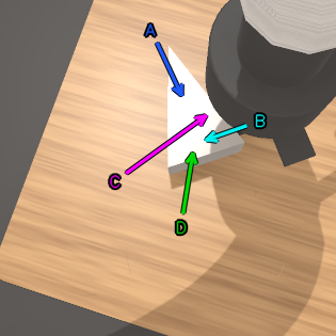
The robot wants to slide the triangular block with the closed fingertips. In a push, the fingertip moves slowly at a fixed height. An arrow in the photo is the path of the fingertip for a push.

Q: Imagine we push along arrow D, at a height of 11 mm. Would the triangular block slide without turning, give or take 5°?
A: Yes.
